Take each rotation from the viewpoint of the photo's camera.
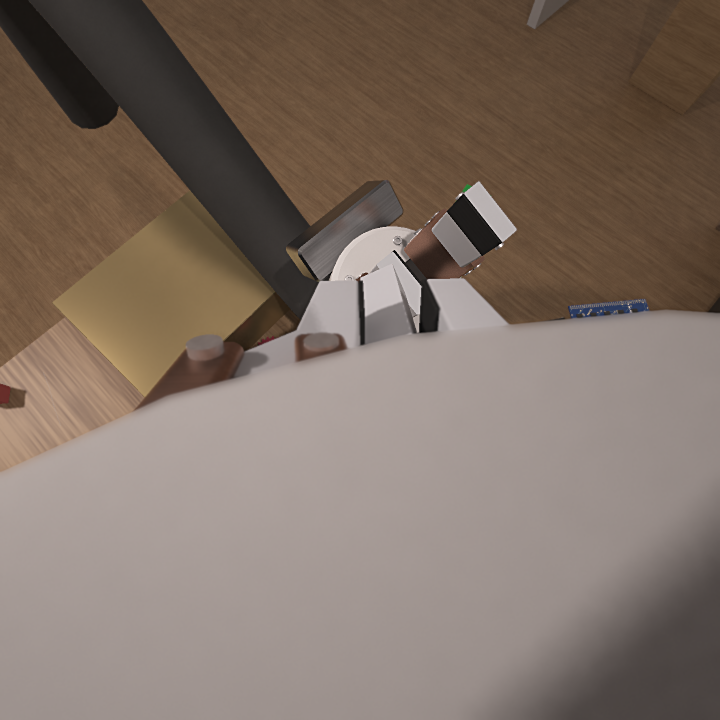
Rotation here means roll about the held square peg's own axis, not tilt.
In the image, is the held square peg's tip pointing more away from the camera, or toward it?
away

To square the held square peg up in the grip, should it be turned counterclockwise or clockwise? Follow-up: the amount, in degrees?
clockwise, 24°
